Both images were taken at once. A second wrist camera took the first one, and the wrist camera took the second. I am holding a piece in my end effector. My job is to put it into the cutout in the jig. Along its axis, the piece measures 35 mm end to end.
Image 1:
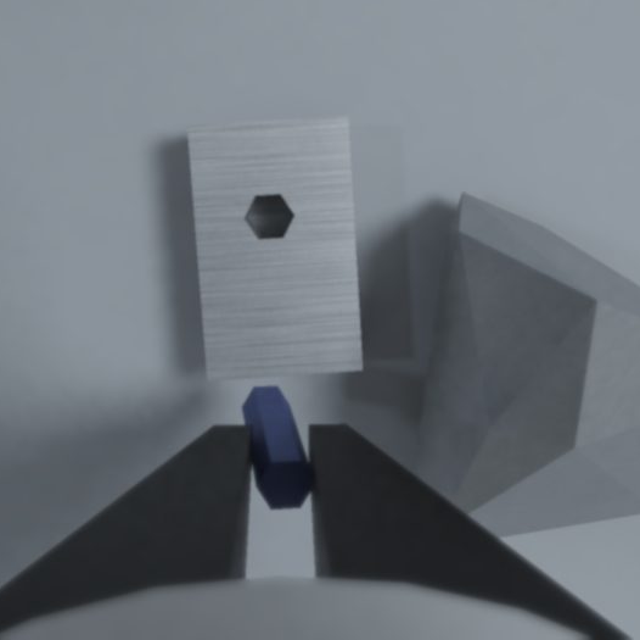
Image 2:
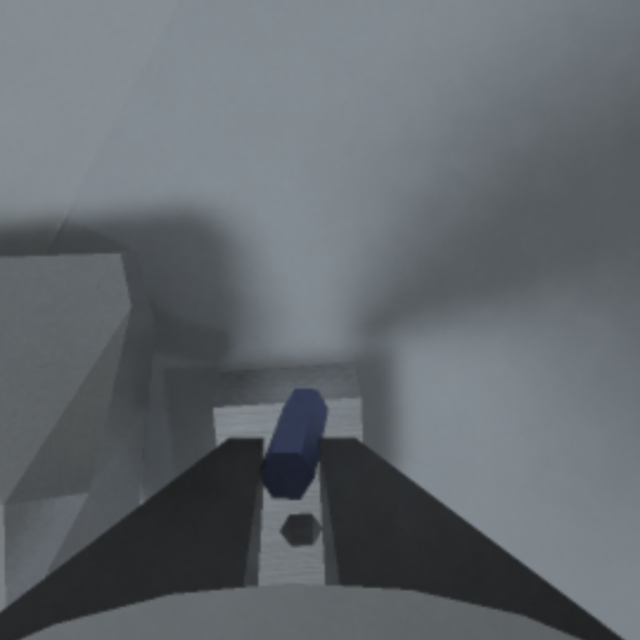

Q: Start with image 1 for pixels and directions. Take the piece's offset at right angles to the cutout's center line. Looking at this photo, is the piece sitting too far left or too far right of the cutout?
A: It's sitting too far left.

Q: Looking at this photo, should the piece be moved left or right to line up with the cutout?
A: It should be moved right.

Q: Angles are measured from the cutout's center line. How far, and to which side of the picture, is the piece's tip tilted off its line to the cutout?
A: 7° to the left

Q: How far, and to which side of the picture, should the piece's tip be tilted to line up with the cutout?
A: 7° to the right

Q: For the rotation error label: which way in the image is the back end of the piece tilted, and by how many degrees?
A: Right, 7°

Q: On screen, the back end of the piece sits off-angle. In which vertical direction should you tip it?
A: Up

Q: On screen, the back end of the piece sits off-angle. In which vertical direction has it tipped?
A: Down

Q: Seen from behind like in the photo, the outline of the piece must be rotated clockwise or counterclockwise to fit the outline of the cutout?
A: counterclockwise

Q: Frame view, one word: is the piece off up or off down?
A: down

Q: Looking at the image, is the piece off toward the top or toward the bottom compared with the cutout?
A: It's off toward the bottom of the image.

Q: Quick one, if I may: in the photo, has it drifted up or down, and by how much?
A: Down, 38.1 mm
